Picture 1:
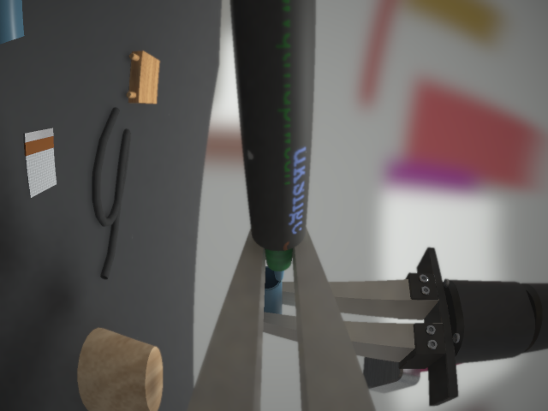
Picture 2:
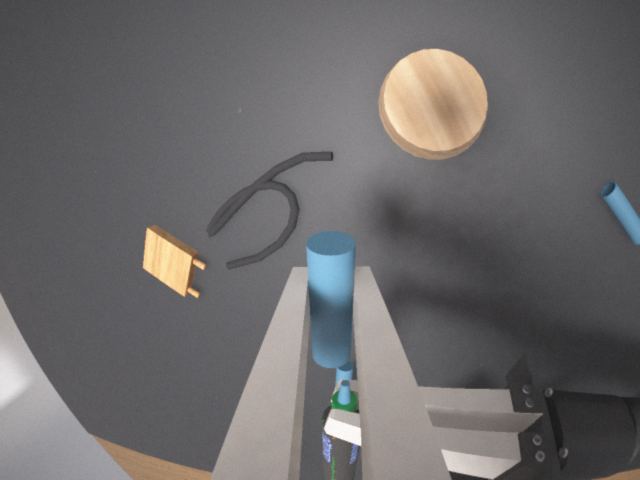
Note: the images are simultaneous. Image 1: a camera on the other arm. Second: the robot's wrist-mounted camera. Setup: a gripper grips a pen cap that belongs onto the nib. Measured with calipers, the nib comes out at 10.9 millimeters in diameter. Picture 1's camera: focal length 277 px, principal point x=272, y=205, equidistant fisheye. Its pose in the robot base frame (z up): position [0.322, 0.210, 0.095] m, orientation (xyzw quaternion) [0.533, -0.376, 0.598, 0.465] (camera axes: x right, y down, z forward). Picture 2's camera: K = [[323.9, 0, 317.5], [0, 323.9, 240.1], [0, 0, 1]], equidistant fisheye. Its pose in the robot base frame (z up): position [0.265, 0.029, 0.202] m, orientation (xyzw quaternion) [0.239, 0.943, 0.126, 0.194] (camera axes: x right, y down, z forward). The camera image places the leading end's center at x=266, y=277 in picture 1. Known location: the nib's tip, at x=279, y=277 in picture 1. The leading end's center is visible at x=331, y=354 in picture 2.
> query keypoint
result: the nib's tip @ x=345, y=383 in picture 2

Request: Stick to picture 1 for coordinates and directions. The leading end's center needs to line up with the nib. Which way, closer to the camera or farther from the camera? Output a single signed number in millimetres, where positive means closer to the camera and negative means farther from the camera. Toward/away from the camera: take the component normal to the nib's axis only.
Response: 6.5
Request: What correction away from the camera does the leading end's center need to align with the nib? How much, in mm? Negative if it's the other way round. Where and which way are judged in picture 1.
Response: -6.5
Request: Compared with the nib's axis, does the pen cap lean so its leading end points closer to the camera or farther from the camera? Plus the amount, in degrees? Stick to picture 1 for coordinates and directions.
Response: 0°
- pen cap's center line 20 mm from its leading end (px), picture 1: x=268, y=299
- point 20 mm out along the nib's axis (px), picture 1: x=279, y=300
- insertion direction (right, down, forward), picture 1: [-0.03, -0.76, -0.65]
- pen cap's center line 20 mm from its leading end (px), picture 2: x=331, y=314
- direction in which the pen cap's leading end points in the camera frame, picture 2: [0.03, 0.87, 0.49]
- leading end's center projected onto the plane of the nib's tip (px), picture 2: x=331, y=369
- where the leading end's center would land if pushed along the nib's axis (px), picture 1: x=266, y=265
